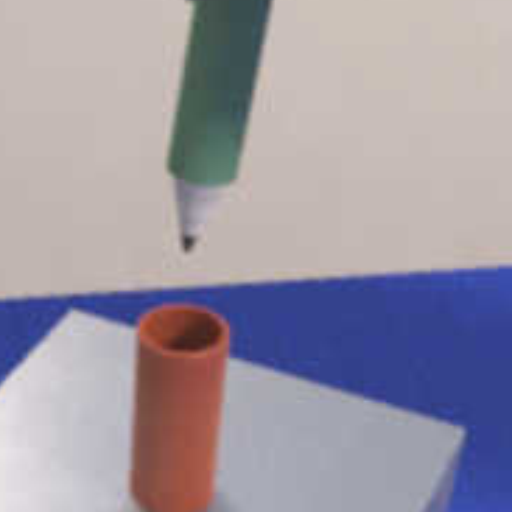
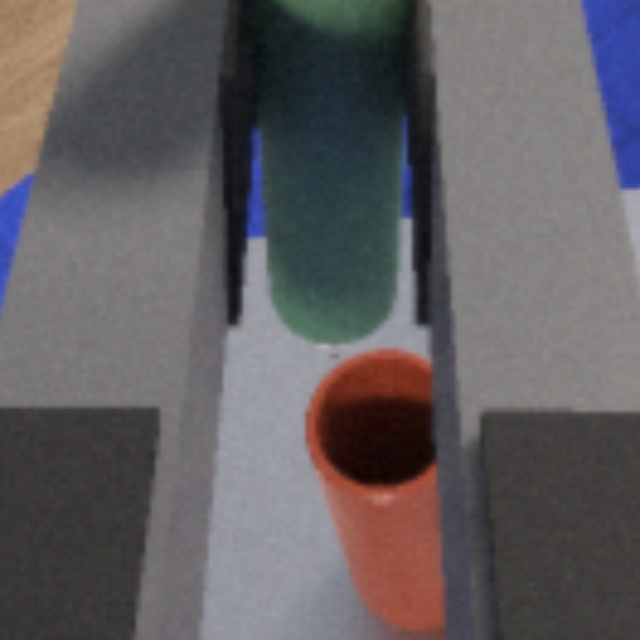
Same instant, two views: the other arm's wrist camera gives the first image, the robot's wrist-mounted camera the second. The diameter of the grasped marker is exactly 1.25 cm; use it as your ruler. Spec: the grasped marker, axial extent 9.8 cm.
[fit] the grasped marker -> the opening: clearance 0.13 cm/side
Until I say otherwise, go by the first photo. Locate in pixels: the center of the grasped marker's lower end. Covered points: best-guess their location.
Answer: (186, 250)

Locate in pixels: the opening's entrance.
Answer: (183, 329)

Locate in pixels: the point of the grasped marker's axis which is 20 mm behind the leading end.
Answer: (206, 145)

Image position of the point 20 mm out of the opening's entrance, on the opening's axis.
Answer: (190, 237)

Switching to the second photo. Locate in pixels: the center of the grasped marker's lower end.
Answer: (334, 351)

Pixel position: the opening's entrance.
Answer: (383, 421)

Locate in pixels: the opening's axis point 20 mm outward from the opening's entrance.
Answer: (360, 336)

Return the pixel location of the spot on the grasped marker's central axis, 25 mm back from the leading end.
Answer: (332, 238)

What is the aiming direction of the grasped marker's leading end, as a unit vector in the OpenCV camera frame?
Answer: [0.01, 0.63, 0.78]

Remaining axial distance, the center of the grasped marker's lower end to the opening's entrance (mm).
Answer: 19 mm

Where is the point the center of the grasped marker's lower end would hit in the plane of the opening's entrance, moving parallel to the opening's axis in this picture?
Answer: (357, 430)

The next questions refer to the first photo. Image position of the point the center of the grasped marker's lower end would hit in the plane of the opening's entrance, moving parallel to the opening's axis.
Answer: (180, 338)

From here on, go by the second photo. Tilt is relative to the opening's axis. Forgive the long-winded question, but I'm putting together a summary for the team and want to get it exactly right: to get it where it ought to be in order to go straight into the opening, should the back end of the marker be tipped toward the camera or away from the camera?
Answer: Away

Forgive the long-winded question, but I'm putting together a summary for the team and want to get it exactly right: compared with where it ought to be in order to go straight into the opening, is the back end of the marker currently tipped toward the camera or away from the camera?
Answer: Toward

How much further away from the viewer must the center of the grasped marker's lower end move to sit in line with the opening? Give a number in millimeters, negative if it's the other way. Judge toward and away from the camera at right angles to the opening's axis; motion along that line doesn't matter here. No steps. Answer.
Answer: 0
